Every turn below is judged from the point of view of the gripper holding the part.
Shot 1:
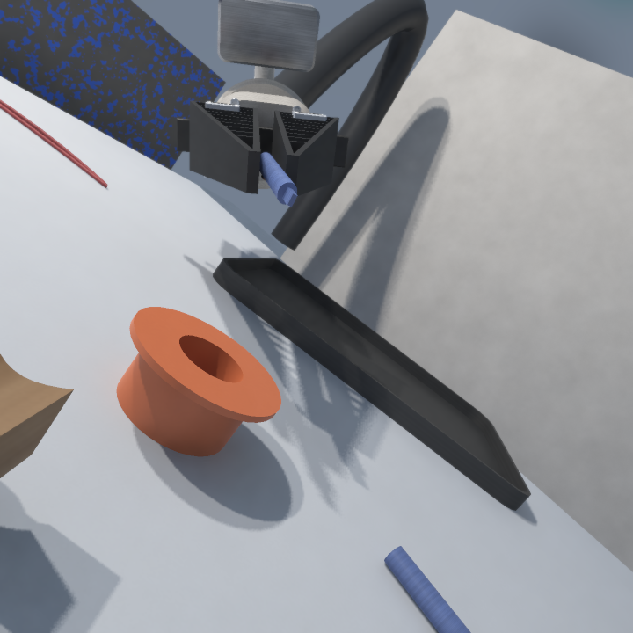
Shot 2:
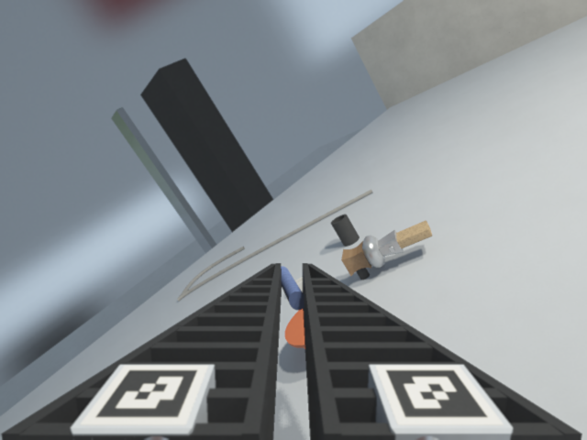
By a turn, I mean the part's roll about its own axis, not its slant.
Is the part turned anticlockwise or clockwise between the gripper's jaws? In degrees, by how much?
23° anticlockwise
